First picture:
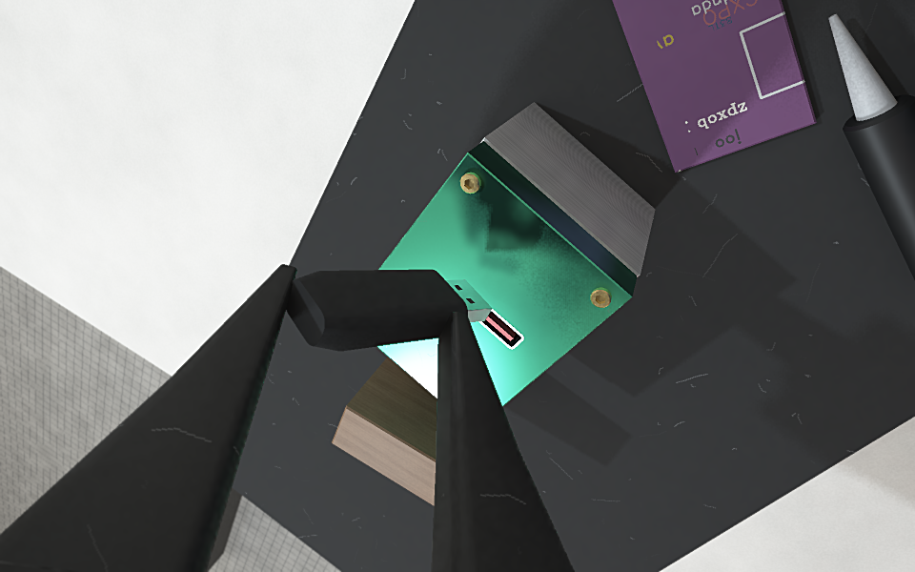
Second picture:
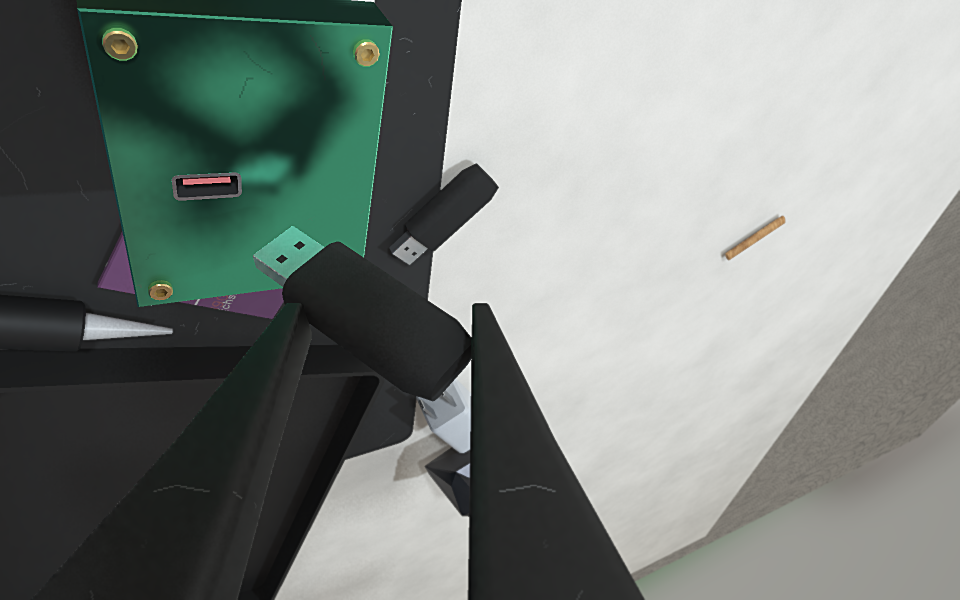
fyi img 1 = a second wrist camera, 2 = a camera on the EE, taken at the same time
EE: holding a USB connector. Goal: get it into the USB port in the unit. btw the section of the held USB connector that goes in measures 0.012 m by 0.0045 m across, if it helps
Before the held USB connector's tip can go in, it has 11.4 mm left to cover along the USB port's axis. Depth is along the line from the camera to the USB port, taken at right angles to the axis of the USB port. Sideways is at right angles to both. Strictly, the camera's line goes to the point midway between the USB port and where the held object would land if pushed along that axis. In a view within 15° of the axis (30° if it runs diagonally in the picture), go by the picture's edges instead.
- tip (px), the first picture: (475, 299)
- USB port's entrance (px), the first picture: (500, 328)
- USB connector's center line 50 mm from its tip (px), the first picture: (310, 311)
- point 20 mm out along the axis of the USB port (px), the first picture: (478, 366)
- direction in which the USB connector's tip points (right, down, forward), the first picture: [0.68, -0.03, 0.73]
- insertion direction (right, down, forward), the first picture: [0.35, -0.43, 0.83]
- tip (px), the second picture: (274, 246)
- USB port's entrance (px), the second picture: (207, 186)
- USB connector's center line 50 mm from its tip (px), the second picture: (448, 367)
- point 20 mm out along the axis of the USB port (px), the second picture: (222, 243)
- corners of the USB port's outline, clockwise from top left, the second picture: (175, 178), (237, 175), (238, 194), (177, 197)
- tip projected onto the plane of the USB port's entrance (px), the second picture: (263, 215)
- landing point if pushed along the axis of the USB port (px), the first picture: (488, 281)
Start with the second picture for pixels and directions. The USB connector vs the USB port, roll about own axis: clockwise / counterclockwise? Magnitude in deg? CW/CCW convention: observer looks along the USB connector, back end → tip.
counterclockwise, 13°
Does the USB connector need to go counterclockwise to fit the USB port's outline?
No
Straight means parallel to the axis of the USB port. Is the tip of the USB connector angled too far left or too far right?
Too far left
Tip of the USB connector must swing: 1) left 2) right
2
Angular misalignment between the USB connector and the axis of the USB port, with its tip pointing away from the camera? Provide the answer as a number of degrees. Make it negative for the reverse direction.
-7
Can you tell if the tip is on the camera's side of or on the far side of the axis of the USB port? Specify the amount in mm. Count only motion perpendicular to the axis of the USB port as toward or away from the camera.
far side, 11.3 mm
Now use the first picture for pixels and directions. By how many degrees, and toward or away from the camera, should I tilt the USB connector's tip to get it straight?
6 degrees, toward the camera.
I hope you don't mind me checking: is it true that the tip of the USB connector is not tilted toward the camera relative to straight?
Yes
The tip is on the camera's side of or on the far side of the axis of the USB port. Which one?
camera's side
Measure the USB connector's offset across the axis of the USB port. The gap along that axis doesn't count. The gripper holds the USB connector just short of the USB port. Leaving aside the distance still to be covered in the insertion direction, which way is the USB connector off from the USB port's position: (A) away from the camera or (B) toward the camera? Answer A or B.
B
